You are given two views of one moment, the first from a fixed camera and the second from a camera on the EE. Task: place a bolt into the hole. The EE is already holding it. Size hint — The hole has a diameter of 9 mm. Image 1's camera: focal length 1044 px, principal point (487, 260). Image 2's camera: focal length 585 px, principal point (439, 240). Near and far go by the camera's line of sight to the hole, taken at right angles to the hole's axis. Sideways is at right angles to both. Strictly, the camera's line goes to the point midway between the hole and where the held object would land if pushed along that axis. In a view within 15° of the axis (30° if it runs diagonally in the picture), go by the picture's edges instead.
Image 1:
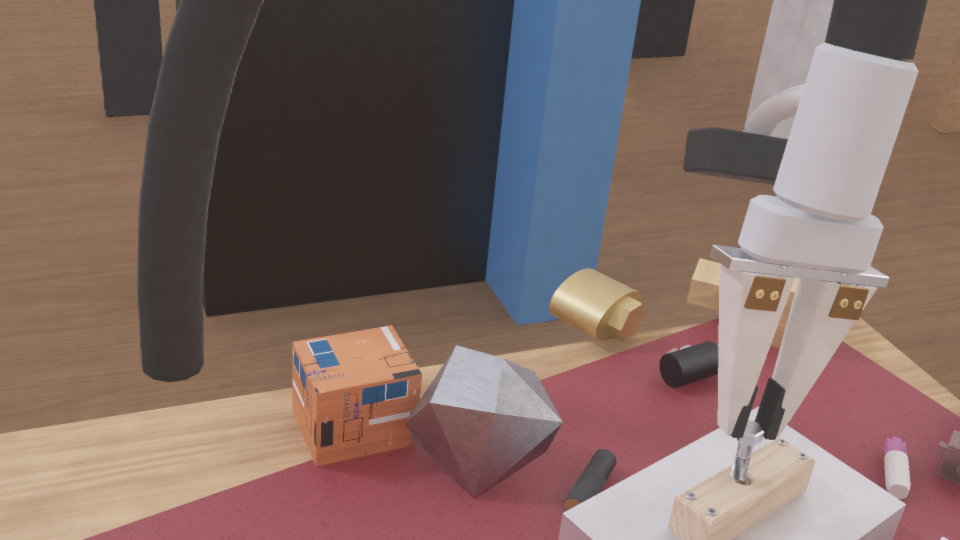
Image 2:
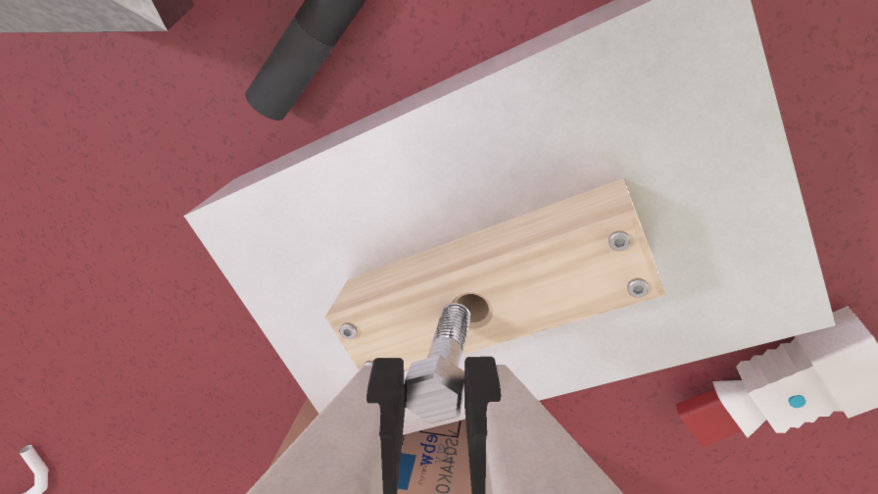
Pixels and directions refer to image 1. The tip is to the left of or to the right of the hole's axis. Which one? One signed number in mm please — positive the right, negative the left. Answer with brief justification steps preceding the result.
Tip at (737, 476), hole at (743, 477)
Gap along the axis ≈ 1.7 mm
Pushed straight in, it lands at (737, 479)
Its miss has a component of 5.6 px to the left
Scale that way ≈ 1.97 px/mm
Offset = 5.6 / 1.97 = 2.8 mm
Answer: -2.8

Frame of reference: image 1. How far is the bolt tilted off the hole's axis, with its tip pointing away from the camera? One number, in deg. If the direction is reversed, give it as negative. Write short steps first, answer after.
If it were straight, the bolt would be seen about 51° from end-on
It's seen about 51° from end-on
Its tail end leans 51 - 51 = 0°
Answer: 0

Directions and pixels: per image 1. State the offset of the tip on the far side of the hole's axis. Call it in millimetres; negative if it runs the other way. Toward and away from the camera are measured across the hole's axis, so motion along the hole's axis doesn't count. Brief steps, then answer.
Image 1: tip at (737, 476), hole at (743, 477)
Image 2: tip at (456, 314), hole at (471, 310)
Let g be the gap along the axis, d the offset away from image 1's camera, and s the offset to the right in image 1
s ≈ -2.8 mm
In image 1 it looks -0.2 mm out along the axis: 0.78 g + 0.63 d = -0.2
In image 2 it looks 1.8 mm out along the axis: 0.56 g - 0.75 d + 0.37 s = 1.8
Solving: g = 1.7 mm, d = -2.5 mm
Answer: -2.5
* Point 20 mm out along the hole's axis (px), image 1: (751, 448)
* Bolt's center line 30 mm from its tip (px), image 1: (749, 432)
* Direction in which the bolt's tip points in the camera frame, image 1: [-0.07, 0.86, 0.51]
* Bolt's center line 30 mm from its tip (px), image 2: (434, 390)
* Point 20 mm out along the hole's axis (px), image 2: (461, 357)
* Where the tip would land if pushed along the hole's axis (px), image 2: (457, 311)

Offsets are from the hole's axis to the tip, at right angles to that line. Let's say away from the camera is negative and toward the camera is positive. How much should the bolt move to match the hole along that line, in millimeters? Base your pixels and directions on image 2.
+1.1 mm
